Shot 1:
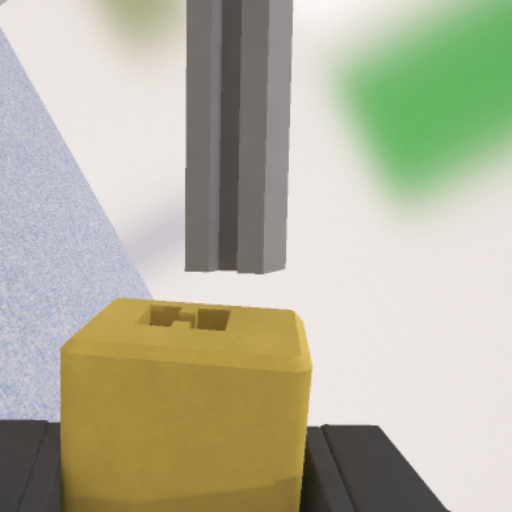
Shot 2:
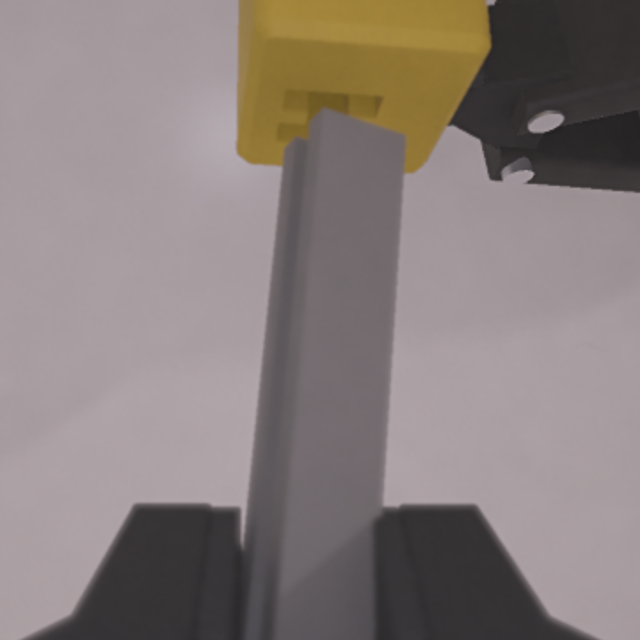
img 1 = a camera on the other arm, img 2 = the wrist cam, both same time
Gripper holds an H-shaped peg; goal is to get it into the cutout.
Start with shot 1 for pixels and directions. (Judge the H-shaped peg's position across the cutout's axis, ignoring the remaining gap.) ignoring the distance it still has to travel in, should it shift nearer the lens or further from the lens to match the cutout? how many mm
further from the lens, 1.0 mm
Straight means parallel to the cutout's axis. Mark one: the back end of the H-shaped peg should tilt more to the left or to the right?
right
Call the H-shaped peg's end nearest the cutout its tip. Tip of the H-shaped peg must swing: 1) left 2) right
1
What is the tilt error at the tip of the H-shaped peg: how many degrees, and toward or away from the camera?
5° toward the camera
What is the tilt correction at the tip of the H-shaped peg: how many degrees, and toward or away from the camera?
5° away from the camera
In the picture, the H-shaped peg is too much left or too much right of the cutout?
Too much right
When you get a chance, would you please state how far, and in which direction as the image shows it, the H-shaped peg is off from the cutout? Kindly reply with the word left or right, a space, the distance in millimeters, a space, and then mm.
right 5.5 mm
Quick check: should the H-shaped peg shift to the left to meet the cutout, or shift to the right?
It should shift to the left.
